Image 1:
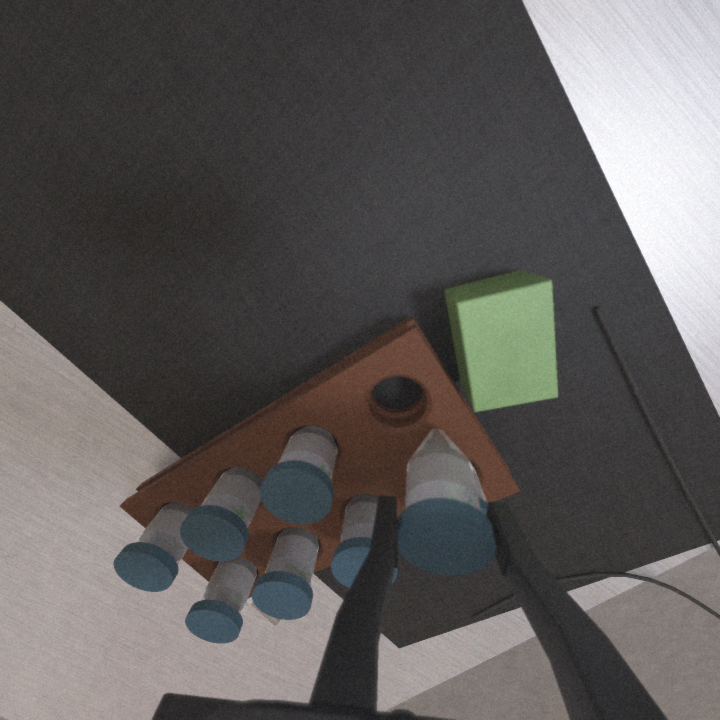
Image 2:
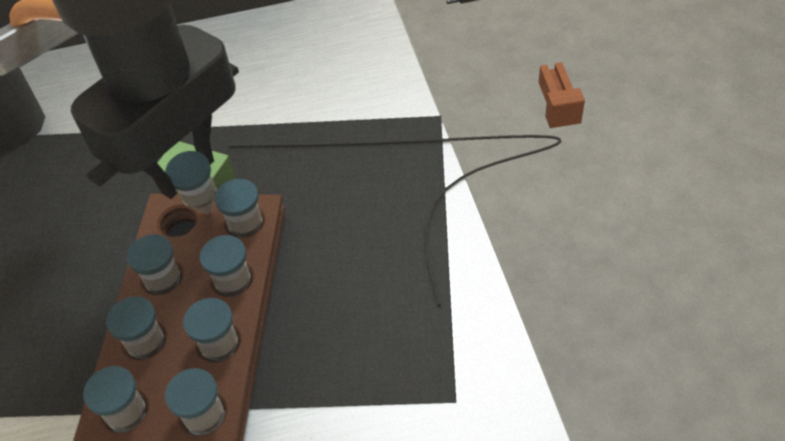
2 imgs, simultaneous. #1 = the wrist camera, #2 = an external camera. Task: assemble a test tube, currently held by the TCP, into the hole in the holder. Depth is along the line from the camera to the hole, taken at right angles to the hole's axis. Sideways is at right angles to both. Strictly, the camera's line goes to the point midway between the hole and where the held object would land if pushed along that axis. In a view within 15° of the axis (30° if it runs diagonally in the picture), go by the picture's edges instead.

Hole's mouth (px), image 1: (397, 405)
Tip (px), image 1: (436, 433)
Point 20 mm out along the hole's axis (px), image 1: (399, 428)
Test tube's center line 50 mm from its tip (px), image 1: (443, 525)
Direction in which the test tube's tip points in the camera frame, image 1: [0.17, -0.44, 0.88]
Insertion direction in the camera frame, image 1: [0.08, -0.38, 0.92]
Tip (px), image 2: (207, 210)
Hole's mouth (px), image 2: (177, 220)
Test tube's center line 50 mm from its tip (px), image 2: (190, 174)
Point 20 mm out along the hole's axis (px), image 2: (170, 204)
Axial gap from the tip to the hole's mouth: 2.6 mm
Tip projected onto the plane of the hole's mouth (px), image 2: (207, 212)
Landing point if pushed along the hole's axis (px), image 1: (436, 430)
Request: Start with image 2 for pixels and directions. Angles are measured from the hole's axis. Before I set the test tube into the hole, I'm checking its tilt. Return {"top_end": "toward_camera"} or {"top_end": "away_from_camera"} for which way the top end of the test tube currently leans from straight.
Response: {"top_end": "toward_camera"}
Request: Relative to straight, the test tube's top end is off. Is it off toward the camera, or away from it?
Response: toward
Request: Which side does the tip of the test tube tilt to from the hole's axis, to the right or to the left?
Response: Right
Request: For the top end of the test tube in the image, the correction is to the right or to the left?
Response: right
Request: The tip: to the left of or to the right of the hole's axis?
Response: Right
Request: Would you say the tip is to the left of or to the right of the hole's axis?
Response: Right
